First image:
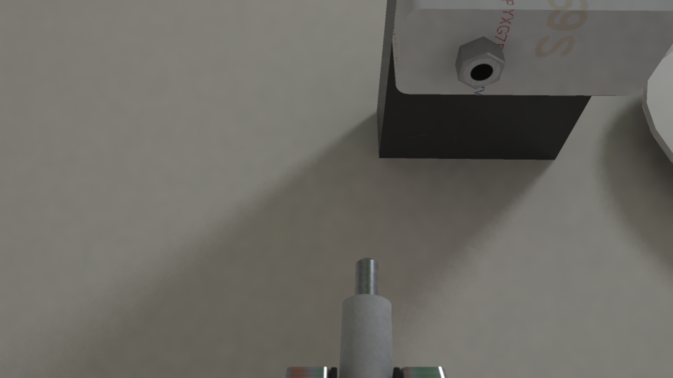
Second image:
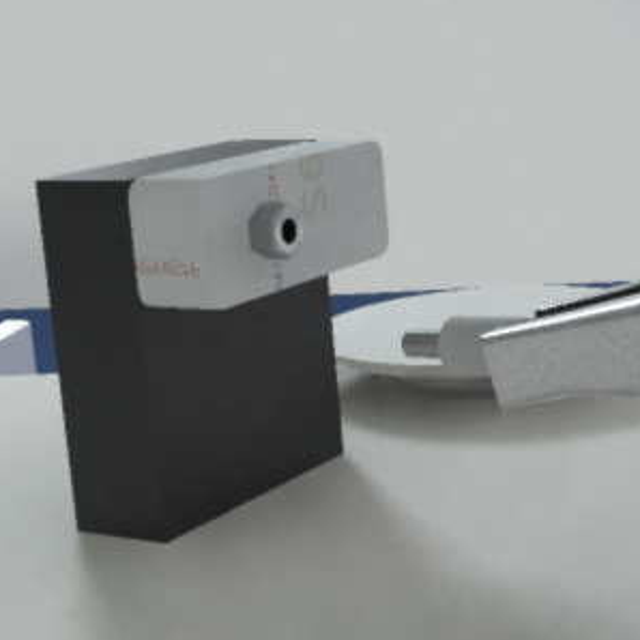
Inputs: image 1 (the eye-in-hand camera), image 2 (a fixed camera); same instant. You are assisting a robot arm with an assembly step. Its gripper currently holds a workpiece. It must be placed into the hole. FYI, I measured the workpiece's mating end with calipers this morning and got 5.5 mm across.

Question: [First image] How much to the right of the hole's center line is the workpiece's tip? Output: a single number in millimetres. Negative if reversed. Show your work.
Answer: Tip at (367, 261), hole at (481, 72)
Gap along the axis ≈ 48.9 mm
Pushed straight in, it lands at (363, 113)
Its miss has a component of 122.1 px to the left
Scale that way ≈ 3.61 px/mm
Offset = 122.1 / 3.61 = 33.8 mm
=> -33.8

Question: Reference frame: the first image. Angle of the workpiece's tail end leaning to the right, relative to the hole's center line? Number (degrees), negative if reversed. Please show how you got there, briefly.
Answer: Tip at (367, 261)
20 mm back along its center line: (366, 344)
If it were straight, that would be at (369, 345)
The difference has a component of 2.3 px to the left
At about 4.64 px/mm, that's 2.3 / 4.64 = 0.5 mm
Its tail end leans asin(0.5 / 20) = 1° that way, so its tip points to the right
=> -1

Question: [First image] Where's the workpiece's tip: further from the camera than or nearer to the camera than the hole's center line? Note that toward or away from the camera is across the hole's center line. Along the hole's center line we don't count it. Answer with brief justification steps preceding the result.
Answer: The first image: tip at (367, 261), hole at (481, 72)
The second image: tip at (406, 343), hole at (288, 231)
Let g be the gap along the axis, d the offset away from the first image's camera, and s the offset to the right in the first image
s ≈ -33.9 mm
In the first image it looks 35.3 mm out along the axis: 0.68 g + 0.72 d + 0.13 s = 35.3
In the second image it looks 21.4 mm across the axis (down is positive): 0.92 d - 0.4 s = 21.4
Solving: g = 49.4 mm, d = 8.5 mm
=> further

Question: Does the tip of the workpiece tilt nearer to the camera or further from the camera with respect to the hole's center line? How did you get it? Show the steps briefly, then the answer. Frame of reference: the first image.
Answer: If it were straight, the workpiece would be seen about 63° from end-on
It's seen about 61° from end-on
Its tail end leans 63 - 61 = 2° nearer to the camera, so its tip points further from the camera
=> further

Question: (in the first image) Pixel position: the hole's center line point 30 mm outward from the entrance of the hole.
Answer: (502, 158)

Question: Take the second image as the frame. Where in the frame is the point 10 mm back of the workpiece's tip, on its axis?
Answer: (449, 344)

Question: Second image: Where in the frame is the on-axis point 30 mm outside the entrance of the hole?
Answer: (402, 233)

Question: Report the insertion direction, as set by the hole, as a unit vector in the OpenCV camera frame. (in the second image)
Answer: [-0.87, -0.03, 0.50]

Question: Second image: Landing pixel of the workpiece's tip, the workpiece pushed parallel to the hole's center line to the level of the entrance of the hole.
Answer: (209, 331)

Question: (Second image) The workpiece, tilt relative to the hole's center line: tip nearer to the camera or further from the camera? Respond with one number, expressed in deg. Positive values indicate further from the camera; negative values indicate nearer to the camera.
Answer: 2
